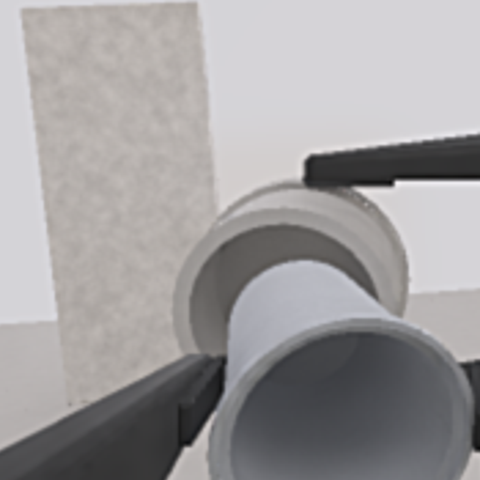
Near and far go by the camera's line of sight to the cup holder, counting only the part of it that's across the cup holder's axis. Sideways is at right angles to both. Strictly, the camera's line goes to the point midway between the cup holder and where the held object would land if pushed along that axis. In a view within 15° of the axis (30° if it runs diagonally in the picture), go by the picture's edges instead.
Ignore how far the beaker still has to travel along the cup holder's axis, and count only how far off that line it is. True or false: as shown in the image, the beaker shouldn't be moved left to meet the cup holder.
False
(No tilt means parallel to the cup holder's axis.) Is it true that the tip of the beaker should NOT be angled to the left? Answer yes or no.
yes
